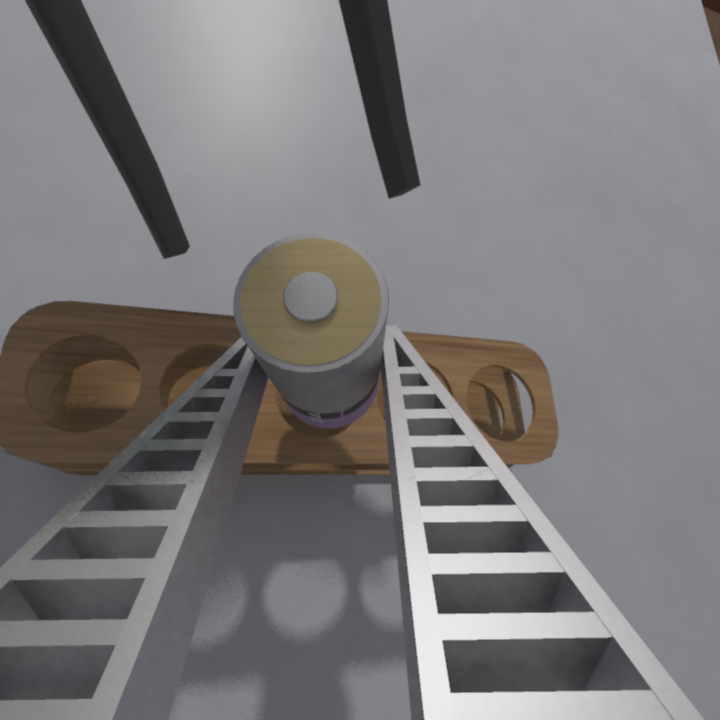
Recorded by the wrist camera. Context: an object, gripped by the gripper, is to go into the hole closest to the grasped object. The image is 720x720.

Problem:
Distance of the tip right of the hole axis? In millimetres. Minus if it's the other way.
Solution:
0.0
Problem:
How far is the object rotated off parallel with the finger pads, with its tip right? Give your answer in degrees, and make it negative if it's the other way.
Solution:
0
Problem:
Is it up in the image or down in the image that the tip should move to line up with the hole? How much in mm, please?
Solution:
Up, 0.2 mm
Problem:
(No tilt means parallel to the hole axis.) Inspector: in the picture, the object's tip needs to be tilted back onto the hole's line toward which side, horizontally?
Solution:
Left
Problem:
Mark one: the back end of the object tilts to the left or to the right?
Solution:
left
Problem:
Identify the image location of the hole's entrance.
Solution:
(320, 393)
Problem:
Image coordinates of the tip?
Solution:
(329, 380)
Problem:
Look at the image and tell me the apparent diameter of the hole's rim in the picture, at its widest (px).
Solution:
89 px
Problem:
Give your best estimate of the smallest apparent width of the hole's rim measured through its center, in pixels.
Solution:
84 px
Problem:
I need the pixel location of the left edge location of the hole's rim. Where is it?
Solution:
(275, 389)
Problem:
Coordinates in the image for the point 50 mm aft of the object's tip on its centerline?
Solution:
(316, 320)
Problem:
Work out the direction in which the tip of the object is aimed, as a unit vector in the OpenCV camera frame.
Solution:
[0.00, 0.31, 0.95]
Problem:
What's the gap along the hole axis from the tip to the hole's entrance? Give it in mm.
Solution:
17.2 mm
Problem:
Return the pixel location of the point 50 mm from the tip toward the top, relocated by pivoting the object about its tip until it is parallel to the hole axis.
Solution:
(375, 320)
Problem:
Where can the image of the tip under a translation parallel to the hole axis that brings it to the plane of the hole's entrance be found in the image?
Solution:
(320, 393)
